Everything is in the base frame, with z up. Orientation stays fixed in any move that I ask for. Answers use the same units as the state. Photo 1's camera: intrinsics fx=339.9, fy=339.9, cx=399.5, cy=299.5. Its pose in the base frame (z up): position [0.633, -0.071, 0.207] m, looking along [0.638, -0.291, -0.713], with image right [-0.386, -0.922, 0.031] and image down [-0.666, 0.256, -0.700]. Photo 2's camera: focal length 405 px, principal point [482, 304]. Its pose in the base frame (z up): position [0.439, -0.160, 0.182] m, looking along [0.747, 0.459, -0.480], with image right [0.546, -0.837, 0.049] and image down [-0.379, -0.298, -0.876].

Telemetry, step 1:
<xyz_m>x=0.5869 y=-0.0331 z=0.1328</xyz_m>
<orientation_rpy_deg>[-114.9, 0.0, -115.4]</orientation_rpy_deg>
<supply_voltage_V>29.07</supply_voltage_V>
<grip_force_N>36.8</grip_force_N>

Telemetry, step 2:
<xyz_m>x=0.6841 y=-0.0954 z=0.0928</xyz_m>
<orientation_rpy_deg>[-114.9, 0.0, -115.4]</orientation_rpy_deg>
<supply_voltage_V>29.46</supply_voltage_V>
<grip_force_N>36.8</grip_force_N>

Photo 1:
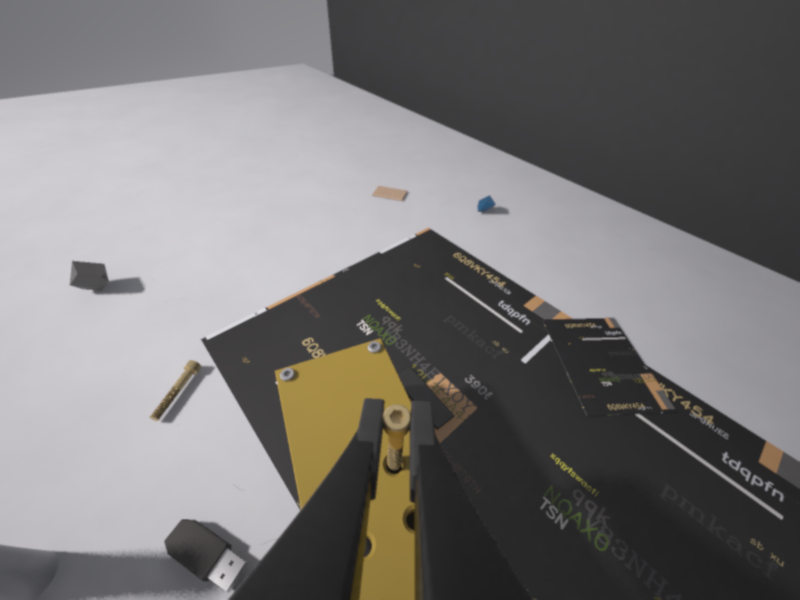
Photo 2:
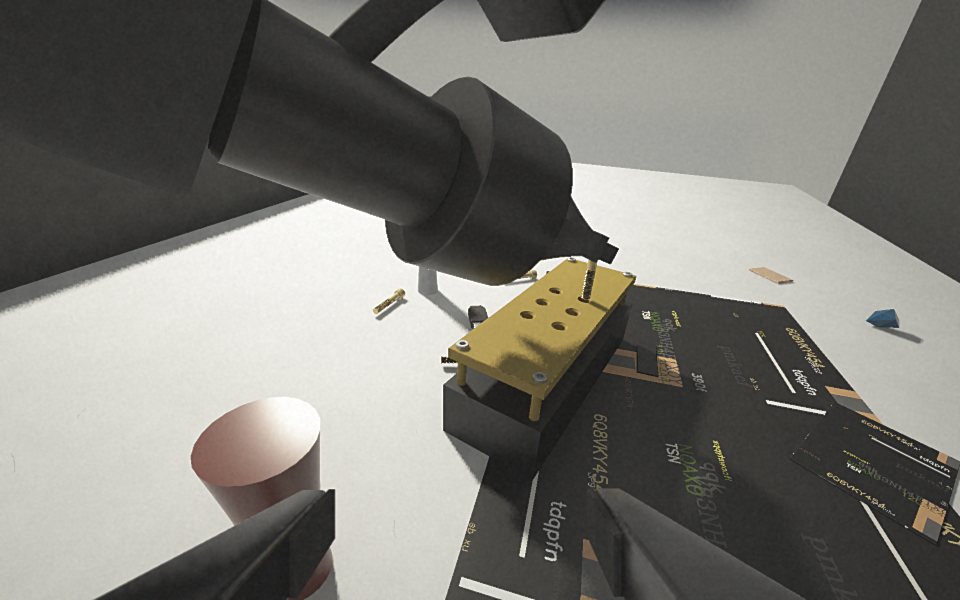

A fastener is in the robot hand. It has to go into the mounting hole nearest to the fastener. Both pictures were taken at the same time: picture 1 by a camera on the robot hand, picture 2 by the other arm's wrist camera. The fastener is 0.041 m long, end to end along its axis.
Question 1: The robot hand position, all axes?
x=0.6841 y=-0.0954 z=0.0928

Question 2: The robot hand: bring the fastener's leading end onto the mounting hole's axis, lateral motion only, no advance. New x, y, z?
x=0.6838 y=-0.0952 z=0.0928

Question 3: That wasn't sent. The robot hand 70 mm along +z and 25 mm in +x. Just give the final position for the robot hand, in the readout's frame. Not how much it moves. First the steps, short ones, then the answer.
Now at x=0.6841 y=-0.0954 z=0.0928
Move by x=0.0250 y=0.0000 z=0.0700
x: 0.6841 + 0.0250 = 0.7091
y: -0.0954 + 0.0000 = -0.0954
z: 0.0928 + 0.0700 = 0.1628
Answer: x=0.7091 y=-0.0954 z=0.1628
